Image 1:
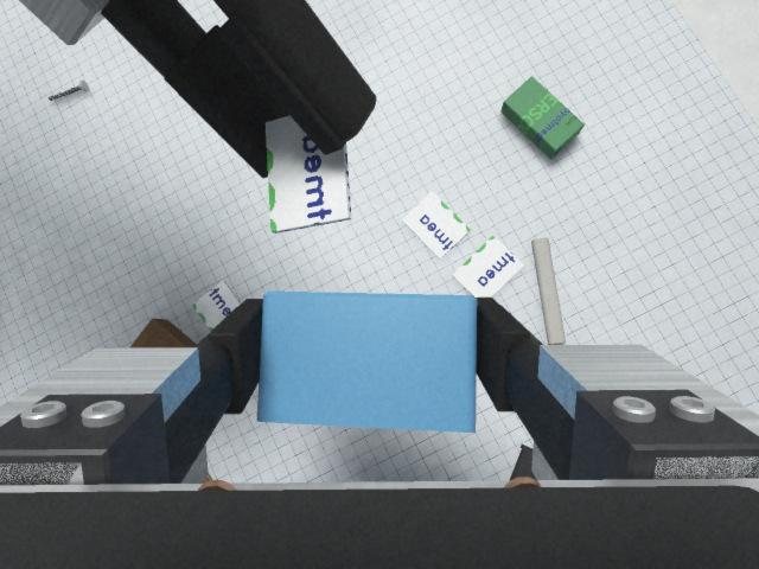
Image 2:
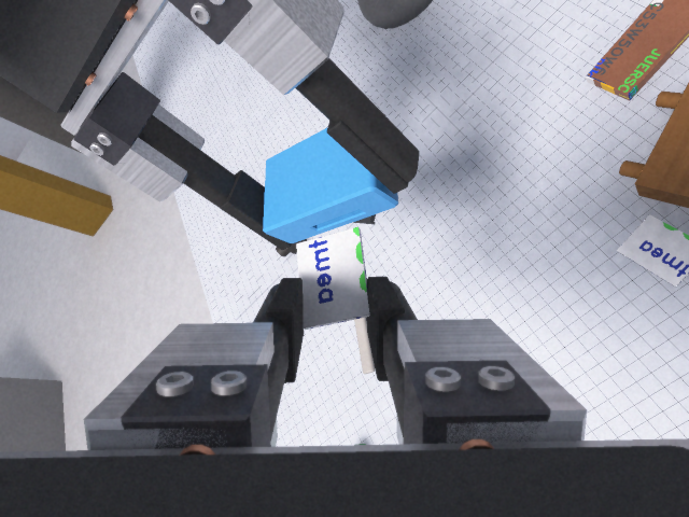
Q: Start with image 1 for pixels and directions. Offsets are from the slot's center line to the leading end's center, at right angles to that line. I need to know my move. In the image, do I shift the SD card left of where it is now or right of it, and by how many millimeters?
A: Right of it, 15.5 mm
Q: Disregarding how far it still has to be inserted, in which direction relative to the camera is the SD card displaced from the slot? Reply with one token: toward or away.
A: toward
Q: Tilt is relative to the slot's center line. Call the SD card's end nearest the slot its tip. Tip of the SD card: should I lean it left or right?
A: Left.
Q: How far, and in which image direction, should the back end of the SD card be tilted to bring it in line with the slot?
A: 6° to the right
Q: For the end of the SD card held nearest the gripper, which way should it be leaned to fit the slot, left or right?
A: right
